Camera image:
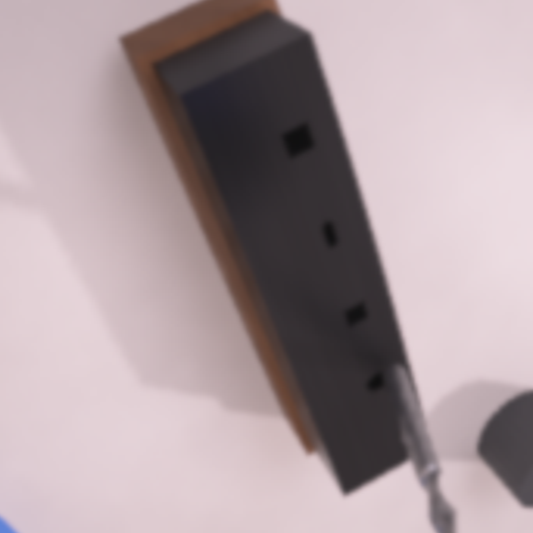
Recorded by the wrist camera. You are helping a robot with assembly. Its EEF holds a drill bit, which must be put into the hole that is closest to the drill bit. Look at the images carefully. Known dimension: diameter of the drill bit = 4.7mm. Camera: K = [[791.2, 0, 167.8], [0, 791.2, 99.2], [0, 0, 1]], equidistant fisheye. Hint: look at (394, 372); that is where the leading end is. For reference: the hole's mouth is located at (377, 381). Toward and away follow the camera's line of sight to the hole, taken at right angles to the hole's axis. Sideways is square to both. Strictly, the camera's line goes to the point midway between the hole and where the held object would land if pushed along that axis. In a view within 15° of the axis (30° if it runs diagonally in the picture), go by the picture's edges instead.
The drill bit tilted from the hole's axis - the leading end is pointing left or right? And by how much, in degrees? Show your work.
Leading end at (394, 372)
30 mm back along its center line: (428, 471)
If it were straight, that would be at (470, 464)
The difference has a component of 36.7 px left
At about 5.62 px/mm, that's 36.7 / 5.62 = 6.5 mm
Its tail end leans asin(6.5 / 30) = 13° that way, so its leading end points right
=> 13° right

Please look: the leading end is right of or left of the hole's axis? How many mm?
3.9 mm right

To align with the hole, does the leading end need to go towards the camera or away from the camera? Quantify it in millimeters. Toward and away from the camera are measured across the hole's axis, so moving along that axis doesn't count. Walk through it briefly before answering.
Leading end at (394, 372), hole at (377, 381)
Gap along the axis ≈ 2.2 mm
Pushed straight in, it lands at (389, 366)
Its miss has a component of 4.2 px towards the camera
Scale that way ≈ 3.05 px/mm
Offset = 4.2 / 3.05 = 1.4 mm
=> 1.4 mm away

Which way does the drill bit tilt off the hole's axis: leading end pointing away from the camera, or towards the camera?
away

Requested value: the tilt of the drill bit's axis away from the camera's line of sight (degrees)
40

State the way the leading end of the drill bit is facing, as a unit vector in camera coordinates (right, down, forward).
[0.03, -0.30, 0.95]

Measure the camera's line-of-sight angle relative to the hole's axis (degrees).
49

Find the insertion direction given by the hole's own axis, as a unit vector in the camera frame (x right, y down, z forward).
[-0.26, -0.31, 0.92]

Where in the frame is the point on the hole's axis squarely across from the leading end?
(382, 387)

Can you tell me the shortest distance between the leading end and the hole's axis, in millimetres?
4.1
